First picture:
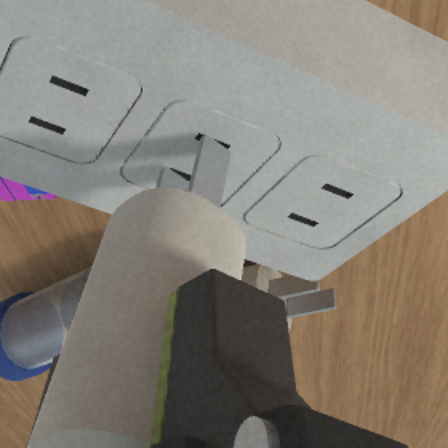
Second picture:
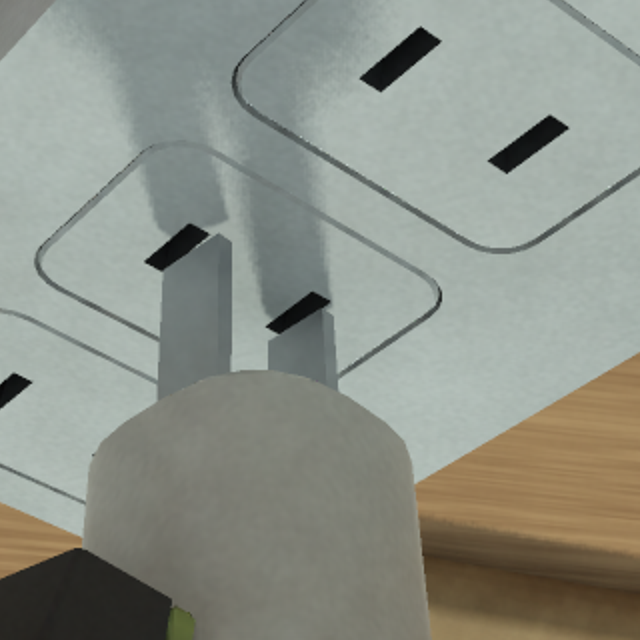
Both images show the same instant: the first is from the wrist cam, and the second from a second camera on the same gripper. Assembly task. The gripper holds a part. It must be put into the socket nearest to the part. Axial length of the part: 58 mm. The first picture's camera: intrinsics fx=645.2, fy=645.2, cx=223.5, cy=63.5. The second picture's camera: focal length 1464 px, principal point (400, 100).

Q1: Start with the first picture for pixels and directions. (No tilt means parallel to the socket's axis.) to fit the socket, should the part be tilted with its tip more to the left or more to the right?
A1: left
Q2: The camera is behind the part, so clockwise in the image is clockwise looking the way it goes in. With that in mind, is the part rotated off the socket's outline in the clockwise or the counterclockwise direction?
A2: It's rotated off in the clockwise direction.
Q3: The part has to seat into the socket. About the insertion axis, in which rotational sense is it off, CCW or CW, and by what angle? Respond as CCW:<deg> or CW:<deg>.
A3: CW:11
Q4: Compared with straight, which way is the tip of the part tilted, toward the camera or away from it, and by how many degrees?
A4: Away from the camera, 7°
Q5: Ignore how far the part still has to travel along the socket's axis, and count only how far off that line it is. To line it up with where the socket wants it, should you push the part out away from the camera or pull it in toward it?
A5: Push out
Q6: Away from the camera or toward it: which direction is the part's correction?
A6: Away from the camera.
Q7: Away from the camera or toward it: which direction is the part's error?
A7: Toward the camera.
